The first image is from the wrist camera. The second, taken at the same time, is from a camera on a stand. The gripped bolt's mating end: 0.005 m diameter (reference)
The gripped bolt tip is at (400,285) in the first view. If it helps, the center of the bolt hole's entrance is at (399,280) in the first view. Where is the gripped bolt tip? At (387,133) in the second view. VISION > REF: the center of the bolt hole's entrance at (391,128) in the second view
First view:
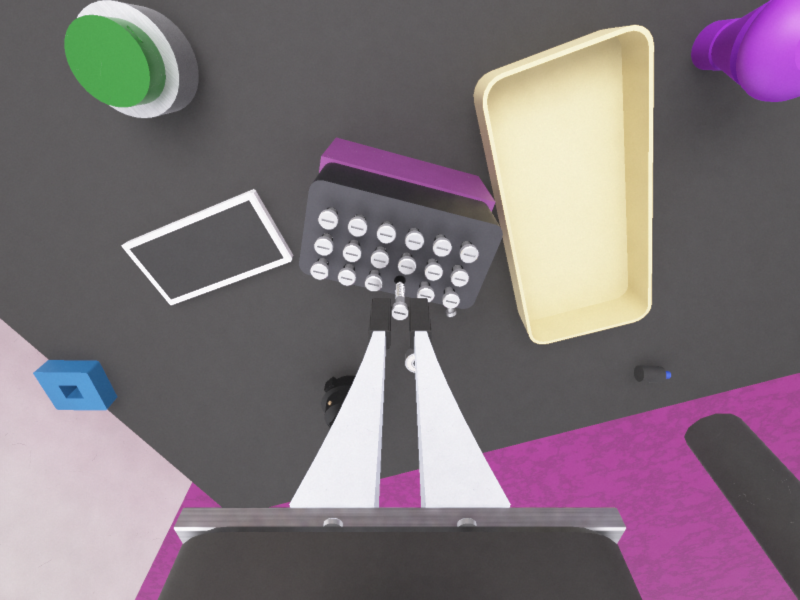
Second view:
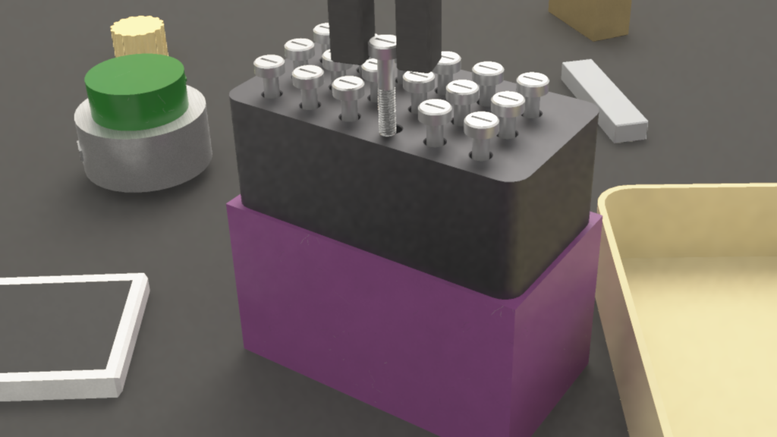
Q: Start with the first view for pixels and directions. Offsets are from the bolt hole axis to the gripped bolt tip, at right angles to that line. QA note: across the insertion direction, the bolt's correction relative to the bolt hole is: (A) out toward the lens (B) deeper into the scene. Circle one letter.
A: A

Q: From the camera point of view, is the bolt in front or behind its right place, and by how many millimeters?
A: Behind, 3.4 mm

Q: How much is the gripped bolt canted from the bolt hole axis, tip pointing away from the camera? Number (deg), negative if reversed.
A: 0
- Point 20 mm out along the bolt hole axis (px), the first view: (399,298)
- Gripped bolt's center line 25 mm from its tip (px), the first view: (400,309)
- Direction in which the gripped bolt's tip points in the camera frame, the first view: [0.00, -0.53, 0.85]
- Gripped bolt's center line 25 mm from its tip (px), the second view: (385,52)
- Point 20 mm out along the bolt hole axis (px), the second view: (389,65)
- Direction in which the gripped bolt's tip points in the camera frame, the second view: [0.02, 0.85, 0.53]
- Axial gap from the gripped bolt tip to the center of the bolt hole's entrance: 0.3 mm
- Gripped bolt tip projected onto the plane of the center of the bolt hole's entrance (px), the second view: (387,134)
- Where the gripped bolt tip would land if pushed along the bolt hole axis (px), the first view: (400,285)

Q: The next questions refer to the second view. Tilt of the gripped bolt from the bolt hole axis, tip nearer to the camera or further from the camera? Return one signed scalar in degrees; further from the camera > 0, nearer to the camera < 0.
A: 0
